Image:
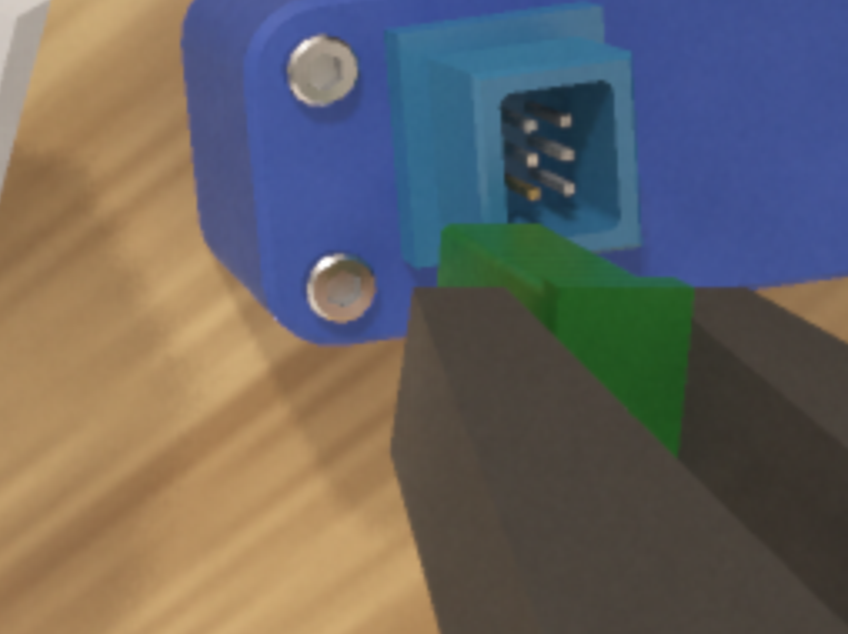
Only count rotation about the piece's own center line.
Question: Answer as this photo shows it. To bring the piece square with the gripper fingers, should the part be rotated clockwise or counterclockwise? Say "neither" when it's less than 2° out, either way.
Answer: neither
